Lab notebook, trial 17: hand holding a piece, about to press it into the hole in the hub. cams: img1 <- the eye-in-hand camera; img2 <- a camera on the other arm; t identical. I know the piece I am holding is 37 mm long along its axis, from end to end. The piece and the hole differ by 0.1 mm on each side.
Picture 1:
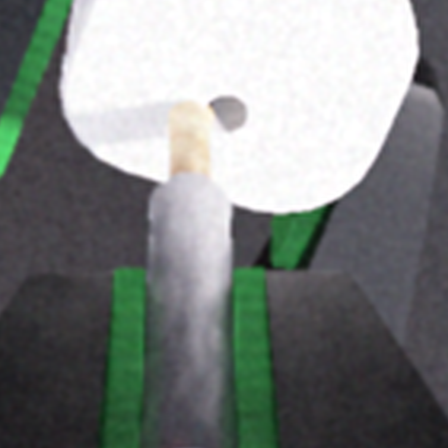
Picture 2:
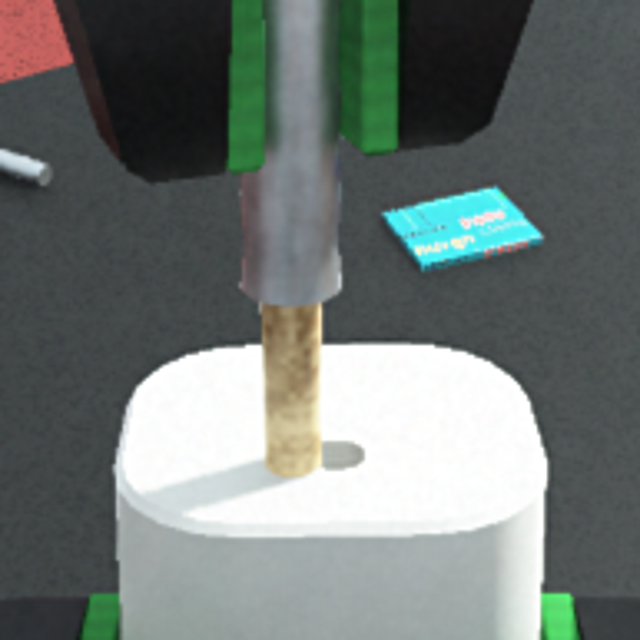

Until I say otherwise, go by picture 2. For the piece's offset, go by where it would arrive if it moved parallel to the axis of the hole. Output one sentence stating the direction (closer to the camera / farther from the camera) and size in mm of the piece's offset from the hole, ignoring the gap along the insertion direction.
The piece is 1.2 mm closer to the camera.
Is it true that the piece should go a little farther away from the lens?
Yes
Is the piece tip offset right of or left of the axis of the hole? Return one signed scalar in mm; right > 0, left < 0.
-2.7
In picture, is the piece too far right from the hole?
No
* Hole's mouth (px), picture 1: (226, 114)
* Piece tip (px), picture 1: (190, 117)
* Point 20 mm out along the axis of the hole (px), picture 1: (232, 279)
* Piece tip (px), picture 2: (292, 462)
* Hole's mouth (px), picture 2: (336, 454)
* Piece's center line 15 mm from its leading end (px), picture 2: (290, 232)
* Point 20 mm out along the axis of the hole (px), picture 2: (336, 146)
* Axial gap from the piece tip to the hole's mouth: 0.2 mm
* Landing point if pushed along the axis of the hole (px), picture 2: (292, 465)
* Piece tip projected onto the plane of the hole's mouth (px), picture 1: (190, 116)
